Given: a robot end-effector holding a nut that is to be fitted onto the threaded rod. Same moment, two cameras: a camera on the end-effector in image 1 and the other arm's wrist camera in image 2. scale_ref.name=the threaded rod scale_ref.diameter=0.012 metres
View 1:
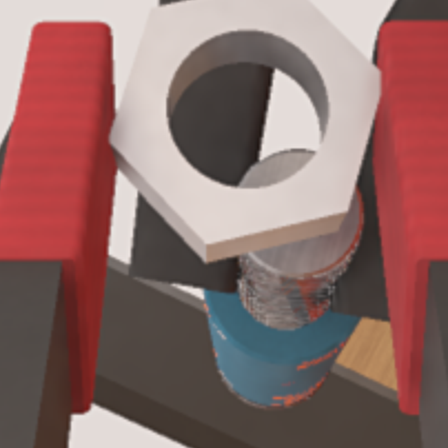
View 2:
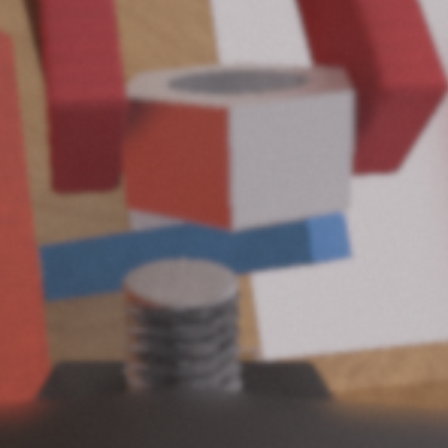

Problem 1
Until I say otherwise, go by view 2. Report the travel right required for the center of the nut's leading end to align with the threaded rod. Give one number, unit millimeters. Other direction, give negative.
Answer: -5.6
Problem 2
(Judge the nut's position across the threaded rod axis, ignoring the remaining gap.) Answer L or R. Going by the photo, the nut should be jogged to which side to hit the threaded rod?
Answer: L
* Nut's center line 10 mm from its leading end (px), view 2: (237, 83)
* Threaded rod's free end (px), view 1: (298, 211)
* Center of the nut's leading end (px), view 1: (244, 135)
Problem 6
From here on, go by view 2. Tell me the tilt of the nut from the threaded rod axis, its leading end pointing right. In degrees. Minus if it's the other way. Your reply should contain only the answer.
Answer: +1
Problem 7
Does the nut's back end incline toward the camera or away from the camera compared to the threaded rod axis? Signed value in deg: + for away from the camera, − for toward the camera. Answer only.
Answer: -1
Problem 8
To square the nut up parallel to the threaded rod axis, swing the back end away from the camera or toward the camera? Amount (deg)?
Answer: Away, 1°
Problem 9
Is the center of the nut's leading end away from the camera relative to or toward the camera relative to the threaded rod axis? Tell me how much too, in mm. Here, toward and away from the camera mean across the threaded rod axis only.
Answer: Toward, 3.7 mm
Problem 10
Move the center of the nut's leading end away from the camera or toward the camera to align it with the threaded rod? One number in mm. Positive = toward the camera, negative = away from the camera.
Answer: -3.7
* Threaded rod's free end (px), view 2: (181, 279)
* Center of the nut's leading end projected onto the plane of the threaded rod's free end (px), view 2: (239, 294)
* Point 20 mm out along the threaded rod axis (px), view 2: (177, 78)
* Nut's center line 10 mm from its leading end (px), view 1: (247, 108)
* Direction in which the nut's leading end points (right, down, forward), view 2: [0.04, 0.96, 0.27]
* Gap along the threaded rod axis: 10.1 mm
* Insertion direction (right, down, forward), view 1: [0.00, 0.26, 0.96]
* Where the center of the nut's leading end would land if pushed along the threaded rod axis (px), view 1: (244, 159)
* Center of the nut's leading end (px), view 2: (239, 191)
